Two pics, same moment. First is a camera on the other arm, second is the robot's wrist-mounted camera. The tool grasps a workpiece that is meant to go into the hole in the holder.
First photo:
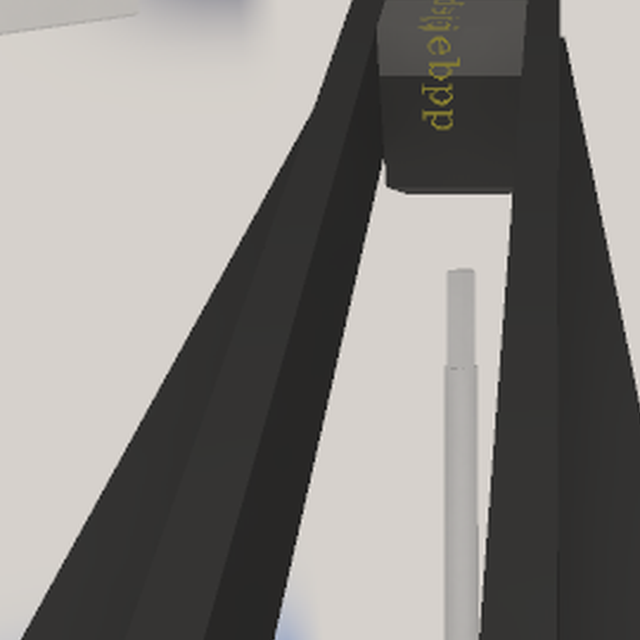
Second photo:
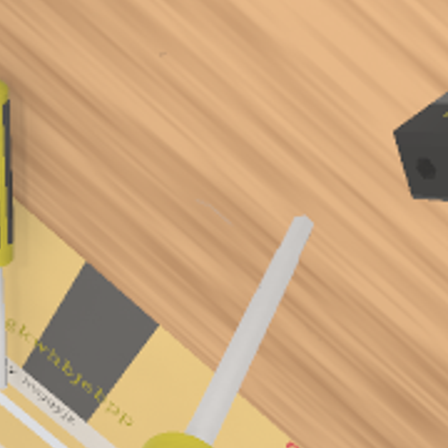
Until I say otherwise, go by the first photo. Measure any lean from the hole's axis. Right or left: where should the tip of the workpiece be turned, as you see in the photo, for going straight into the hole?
left
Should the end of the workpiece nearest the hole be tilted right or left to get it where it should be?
left
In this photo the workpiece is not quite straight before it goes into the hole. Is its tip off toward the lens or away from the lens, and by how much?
Away from the lens, 29°
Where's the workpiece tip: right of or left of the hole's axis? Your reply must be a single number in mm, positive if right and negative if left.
-1.1
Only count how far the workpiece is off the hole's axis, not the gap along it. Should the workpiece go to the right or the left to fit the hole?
It should go to the right.
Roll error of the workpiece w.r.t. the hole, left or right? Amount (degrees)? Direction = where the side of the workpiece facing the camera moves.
Can't tell exactly from this view: somewhere between 19 degrees left and 13 degrees right. I'd look again from closer, or from another side.
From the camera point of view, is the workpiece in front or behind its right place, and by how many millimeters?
Behind, 6.2 mm
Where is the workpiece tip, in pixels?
[460, 270]
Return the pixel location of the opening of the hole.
[466, 110]
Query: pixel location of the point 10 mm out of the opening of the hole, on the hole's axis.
[469, 201]
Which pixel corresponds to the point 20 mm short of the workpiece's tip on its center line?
[461, 463]
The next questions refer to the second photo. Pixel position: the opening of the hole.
[425, 168]
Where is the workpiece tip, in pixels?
[302, 224]
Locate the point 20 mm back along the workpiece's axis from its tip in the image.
[268, 295]
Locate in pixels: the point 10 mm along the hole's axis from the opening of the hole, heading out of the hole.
[385, 199]
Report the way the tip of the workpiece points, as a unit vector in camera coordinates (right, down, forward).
[0.26, -0.54, 0.80]
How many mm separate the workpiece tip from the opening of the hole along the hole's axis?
21.6 mm
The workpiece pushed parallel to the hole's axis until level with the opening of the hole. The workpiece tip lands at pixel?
[393, 157]
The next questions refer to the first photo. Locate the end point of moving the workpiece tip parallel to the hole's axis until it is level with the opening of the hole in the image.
[453, 83]
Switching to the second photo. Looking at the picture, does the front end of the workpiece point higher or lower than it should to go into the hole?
higher
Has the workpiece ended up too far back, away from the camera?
Yes
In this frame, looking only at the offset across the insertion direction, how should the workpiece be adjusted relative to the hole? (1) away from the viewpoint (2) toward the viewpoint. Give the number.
2
